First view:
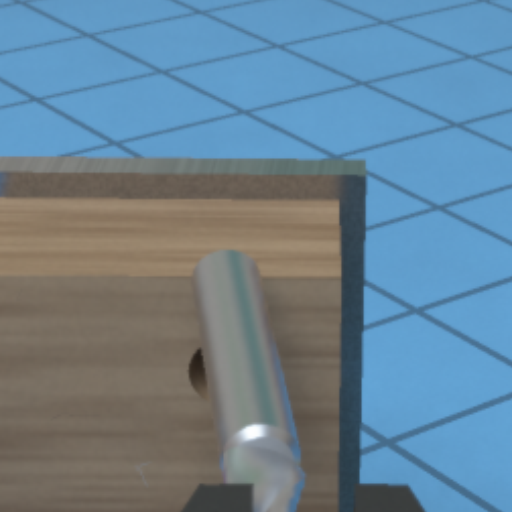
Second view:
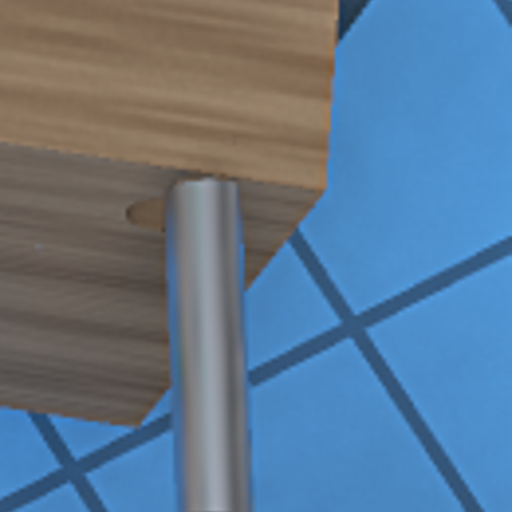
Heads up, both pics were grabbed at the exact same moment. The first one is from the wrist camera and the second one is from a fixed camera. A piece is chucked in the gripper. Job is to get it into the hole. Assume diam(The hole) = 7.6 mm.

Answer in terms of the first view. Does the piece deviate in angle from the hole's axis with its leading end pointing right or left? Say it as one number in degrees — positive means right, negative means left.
-7.9

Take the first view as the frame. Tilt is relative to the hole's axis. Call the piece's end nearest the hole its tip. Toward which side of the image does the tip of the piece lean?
Left

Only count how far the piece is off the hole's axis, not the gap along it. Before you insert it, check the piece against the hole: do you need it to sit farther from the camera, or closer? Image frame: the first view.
Farther

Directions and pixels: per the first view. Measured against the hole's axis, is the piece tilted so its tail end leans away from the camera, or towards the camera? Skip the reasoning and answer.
Away
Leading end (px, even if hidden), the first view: (225,277)
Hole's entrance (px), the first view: (225,372)
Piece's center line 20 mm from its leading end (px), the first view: (246,386)
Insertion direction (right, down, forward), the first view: [-0.02, -0.48, 0.87]
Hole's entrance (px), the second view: (167,215)
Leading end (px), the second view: (201,184)
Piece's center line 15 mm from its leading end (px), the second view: (208,344)
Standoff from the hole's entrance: 1 mm
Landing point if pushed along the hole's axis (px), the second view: (202,169)
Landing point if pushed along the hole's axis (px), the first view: (226,271)
